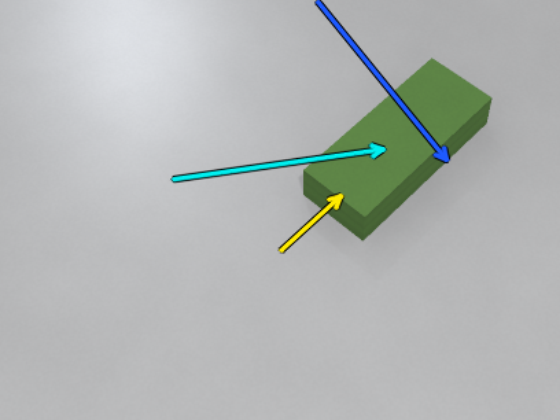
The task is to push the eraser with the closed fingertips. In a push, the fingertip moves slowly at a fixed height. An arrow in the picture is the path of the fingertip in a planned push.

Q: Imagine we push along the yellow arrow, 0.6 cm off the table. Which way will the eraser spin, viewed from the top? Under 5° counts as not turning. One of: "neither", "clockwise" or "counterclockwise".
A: neither
